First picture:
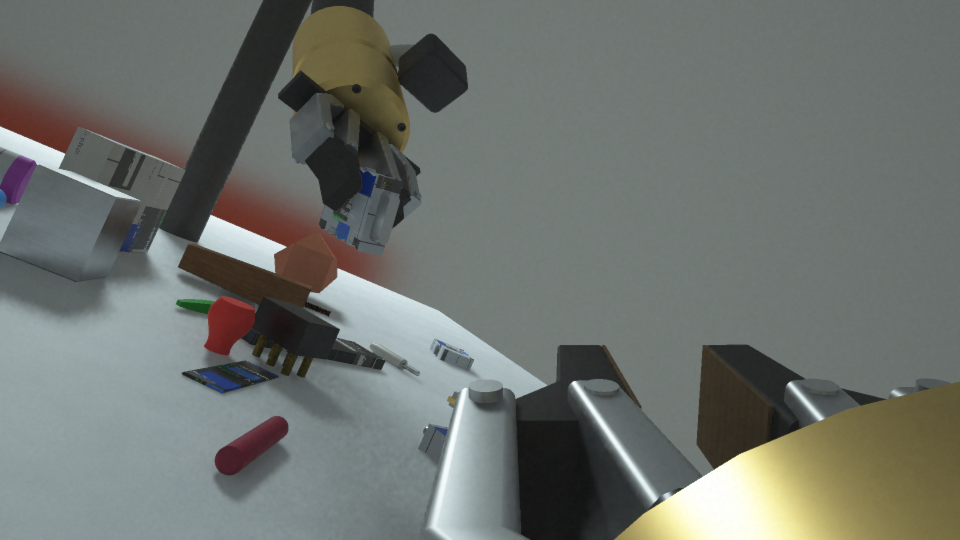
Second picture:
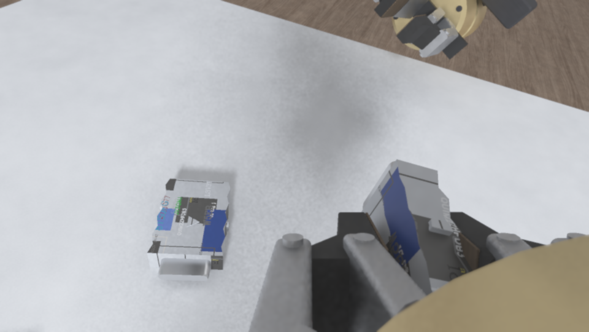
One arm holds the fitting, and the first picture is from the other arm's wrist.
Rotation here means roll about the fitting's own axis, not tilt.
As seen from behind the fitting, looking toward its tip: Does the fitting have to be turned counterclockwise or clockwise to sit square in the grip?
counterclockwise
